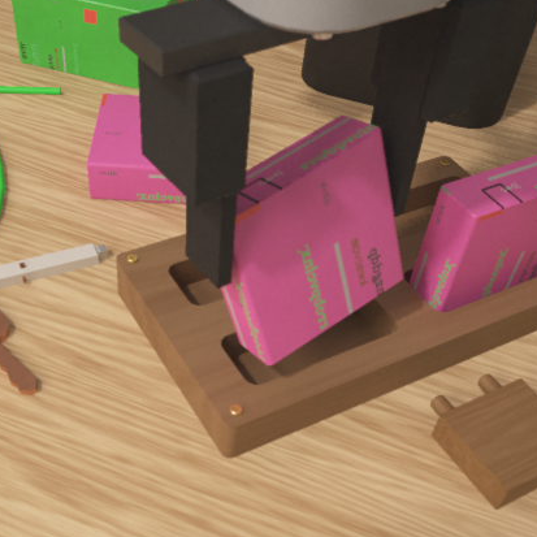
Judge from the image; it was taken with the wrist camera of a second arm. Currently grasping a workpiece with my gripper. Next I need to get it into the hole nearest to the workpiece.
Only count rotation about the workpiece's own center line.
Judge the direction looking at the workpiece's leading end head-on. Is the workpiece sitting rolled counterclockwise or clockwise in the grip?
counterclockwise

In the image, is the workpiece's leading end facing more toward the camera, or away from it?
away

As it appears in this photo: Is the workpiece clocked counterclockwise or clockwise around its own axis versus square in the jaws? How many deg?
clockwise, 2°

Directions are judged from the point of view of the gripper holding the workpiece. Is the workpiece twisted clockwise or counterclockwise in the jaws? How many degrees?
clockwise, 2°
